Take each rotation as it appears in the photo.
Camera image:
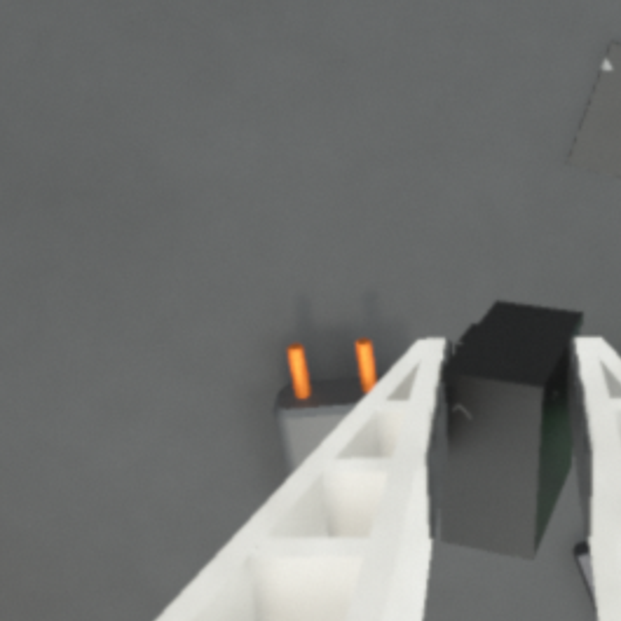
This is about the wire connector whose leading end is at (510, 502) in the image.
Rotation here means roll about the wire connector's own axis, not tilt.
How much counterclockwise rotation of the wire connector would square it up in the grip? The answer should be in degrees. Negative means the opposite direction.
+15
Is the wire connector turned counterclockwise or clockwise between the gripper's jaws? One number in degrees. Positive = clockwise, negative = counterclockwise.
+15
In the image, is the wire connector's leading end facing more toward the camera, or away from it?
away
